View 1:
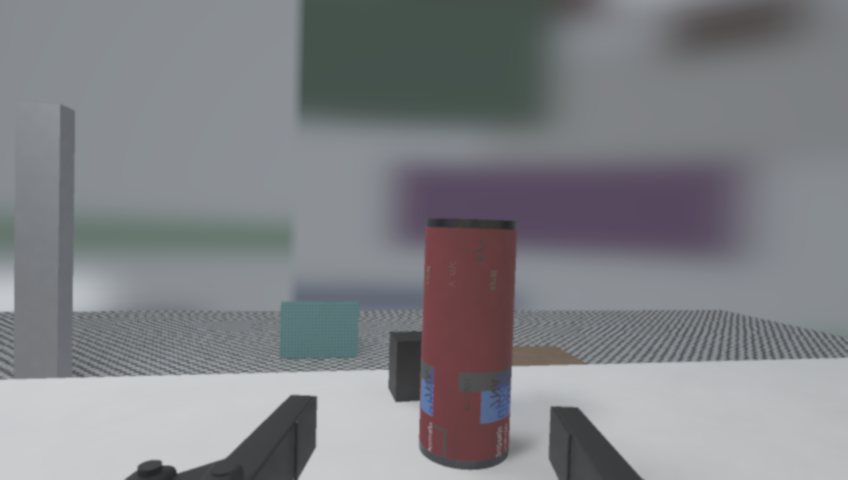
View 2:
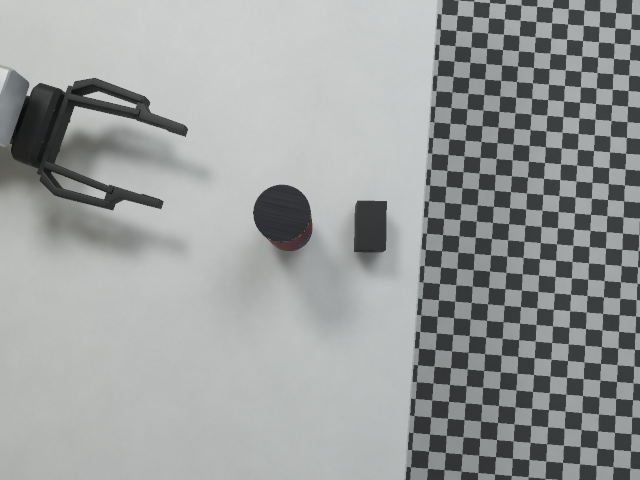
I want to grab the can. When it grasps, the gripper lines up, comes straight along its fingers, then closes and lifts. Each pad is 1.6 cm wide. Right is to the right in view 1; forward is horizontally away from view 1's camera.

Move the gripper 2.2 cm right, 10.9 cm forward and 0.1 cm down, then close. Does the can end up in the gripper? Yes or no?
No

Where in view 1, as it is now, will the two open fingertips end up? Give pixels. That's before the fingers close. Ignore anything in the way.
(403, 341) and (536, 346)

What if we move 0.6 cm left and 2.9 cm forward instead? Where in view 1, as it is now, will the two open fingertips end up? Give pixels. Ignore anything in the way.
(317, 388) and (510, 397)

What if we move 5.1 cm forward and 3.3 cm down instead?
(342, 448) and (513, 456)
